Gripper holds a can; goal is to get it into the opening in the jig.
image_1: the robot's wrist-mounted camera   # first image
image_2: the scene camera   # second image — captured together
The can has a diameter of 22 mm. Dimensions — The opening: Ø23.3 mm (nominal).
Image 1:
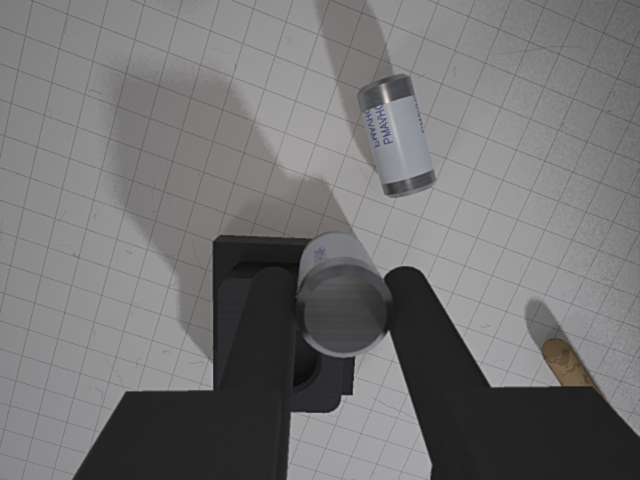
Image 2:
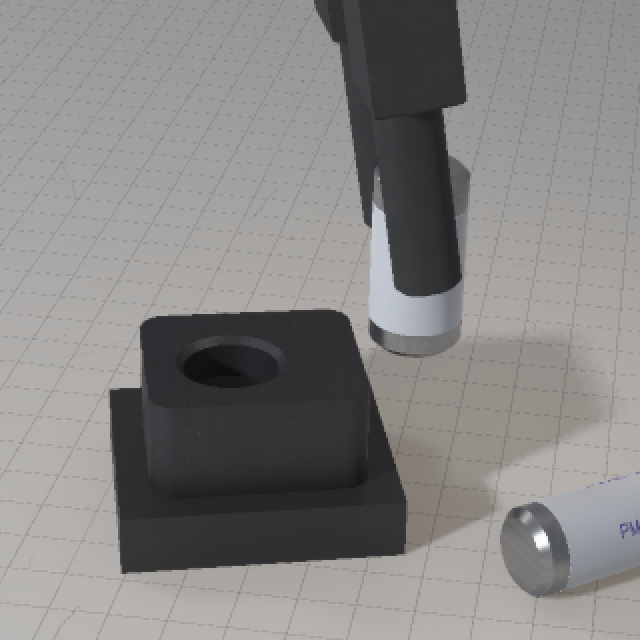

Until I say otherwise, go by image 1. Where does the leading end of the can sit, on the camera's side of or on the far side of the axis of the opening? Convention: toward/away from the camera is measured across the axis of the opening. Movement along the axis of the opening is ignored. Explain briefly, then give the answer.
Image 1: leading end at (334, 262), opening at (286, 362)
Image 2: leading end at (414, 339), opening at (231, 361)
Let g be the gap along the axis, d the offset away from image 1's camera, and s the offset to the right in image 1
s ≈ 16.1 mm
In image 1 it looks -32.4 mm out along the axis: 0.47 g + 0.88 d - 0.09 s = -32.4
In image 2 it looks 5.1 mm out along the axis: 0.88 g - 0.06 d - 0.48 s = 5.1
Solving: g = 11.8 mm, d = -41.4 mm
So: Camera's side
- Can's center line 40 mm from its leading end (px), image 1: (343, 306)
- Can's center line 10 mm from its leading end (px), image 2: (416, 302)
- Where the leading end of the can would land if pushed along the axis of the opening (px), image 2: (412, 383)
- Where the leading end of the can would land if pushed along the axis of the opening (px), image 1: (332, 254)
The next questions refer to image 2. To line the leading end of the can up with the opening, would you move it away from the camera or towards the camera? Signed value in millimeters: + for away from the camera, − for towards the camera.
9.0
